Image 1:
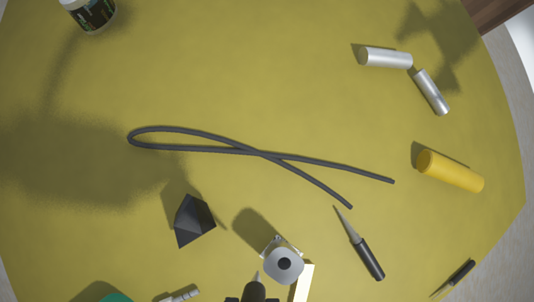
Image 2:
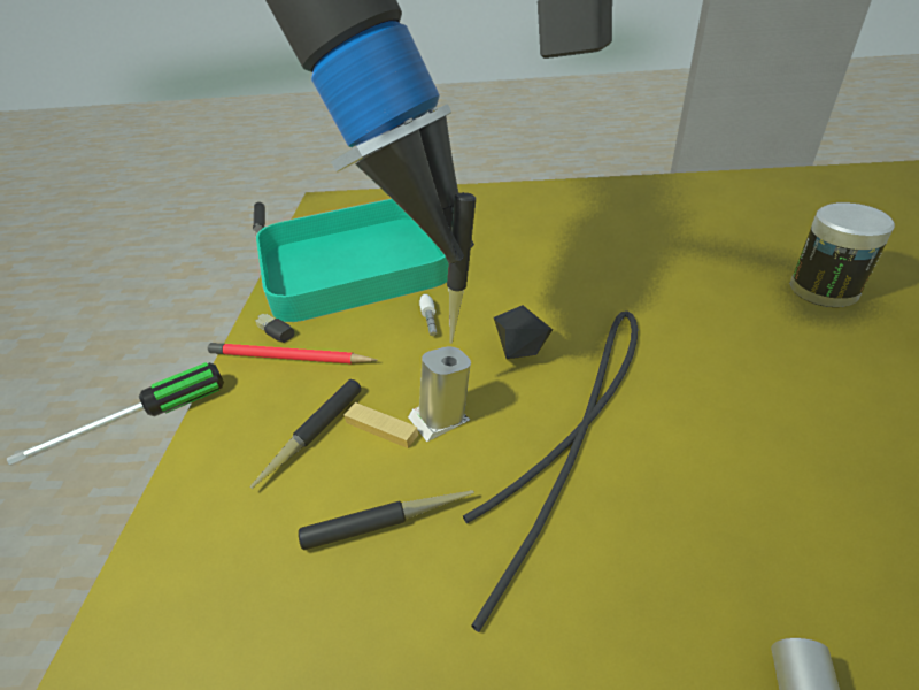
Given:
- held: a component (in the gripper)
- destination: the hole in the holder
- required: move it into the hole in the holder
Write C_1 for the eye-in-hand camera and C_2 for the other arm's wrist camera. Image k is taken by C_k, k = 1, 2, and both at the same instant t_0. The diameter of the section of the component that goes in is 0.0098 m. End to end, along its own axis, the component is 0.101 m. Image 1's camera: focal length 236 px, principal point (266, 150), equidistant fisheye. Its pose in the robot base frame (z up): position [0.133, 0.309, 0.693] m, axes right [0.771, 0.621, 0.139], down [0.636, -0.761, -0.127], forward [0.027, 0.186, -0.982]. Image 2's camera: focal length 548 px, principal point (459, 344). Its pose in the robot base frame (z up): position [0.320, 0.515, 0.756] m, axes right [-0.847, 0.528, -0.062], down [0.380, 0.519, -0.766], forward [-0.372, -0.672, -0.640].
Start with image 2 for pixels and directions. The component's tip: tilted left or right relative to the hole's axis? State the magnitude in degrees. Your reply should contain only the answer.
0.0°
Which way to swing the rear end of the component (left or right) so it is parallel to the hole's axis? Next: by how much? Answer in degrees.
0.0°
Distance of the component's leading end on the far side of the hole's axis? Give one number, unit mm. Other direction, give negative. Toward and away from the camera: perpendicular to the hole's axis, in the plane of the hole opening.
21
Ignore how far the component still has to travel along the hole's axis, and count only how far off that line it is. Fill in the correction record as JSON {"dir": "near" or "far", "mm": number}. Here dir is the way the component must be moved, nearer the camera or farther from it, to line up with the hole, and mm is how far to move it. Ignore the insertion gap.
{"dir": "near", "mm": 21}
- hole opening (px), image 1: (284, 263)
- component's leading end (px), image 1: (257, 271)
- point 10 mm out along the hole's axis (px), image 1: (285, 266)
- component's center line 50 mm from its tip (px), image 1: (254, 294)
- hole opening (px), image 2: (449, 361)
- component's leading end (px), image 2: (451, 342)
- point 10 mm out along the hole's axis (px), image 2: (450, 348)
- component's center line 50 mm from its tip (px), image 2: (457, 275)
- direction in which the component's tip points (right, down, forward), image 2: [-0.09, 0.82, 0.56]
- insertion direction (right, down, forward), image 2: [-0.09, 0.82, 0.56]
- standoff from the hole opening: 0 mm
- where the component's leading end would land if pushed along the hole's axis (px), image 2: (451, 342)
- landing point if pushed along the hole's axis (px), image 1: (257, 271)
